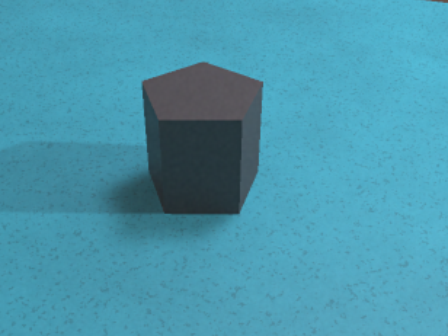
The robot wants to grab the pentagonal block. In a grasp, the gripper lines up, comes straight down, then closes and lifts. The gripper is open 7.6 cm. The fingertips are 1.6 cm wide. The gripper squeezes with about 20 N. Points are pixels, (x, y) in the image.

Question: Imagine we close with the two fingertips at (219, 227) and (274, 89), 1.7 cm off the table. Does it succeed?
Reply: Yes
